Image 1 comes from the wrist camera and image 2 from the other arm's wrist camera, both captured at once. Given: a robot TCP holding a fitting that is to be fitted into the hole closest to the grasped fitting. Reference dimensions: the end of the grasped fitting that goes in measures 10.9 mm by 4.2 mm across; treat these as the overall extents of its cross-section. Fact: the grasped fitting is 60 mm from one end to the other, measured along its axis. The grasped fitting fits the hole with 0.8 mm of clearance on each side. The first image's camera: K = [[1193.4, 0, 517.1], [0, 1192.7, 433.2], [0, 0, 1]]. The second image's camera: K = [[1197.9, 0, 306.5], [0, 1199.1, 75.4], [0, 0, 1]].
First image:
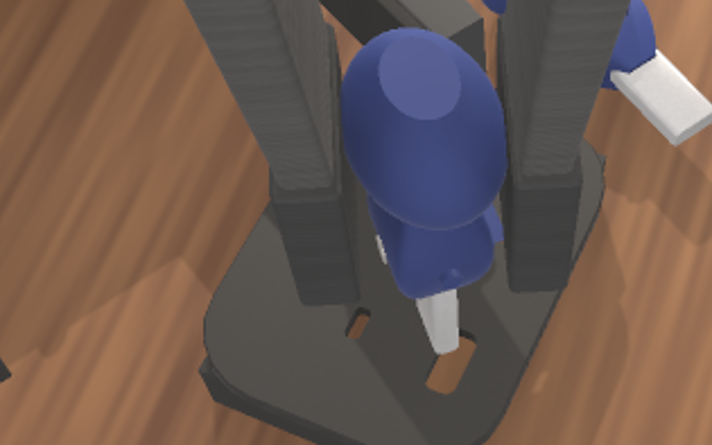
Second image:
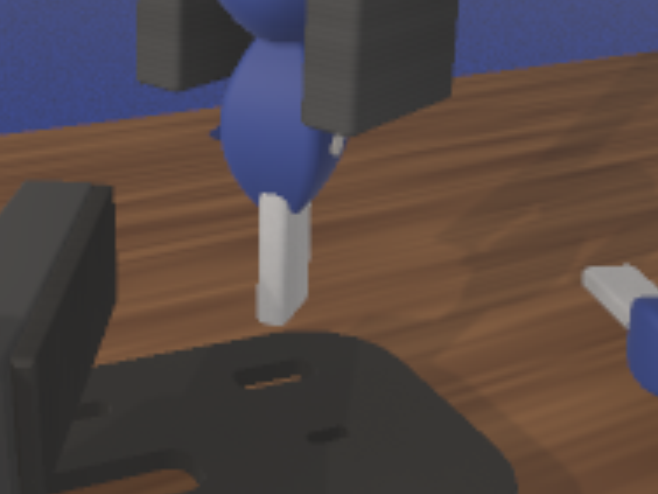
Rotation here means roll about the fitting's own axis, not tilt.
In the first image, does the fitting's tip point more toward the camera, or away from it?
away
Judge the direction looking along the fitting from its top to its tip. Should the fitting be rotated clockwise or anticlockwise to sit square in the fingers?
clockwise
